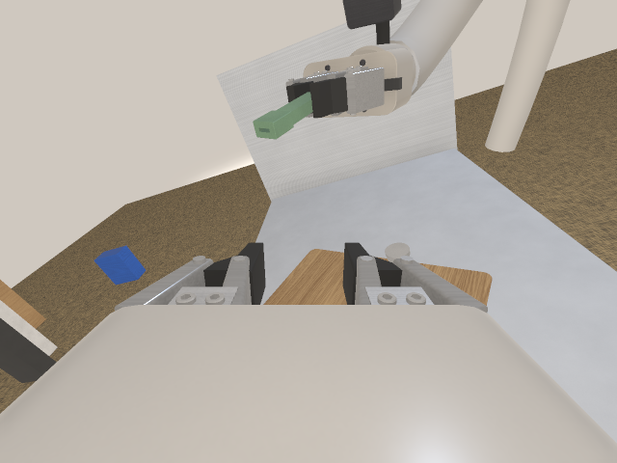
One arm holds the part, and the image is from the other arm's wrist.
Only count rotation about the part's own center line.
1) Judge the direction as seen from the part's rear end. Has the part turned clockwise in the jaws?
No
